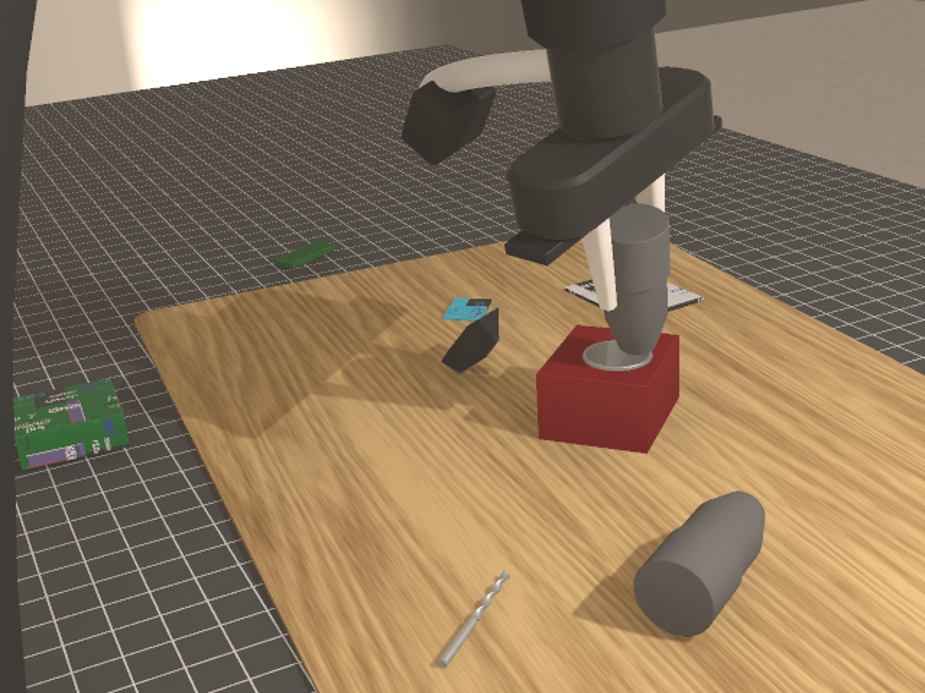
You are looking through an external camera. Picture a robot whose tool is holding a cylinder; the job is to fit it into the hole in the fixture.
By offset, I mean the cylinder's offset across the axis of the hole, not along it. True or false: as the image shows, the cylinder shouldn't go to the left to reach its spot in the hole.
False
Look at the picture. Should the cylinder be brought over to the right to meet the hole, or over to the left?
left
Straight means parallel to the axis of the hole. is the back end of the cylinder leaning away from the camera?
no
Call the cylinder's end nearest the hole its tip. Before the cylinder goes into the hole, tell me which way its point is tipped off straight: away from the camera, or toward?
Away
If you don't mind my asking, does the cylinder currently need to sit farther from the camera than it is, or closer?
farther
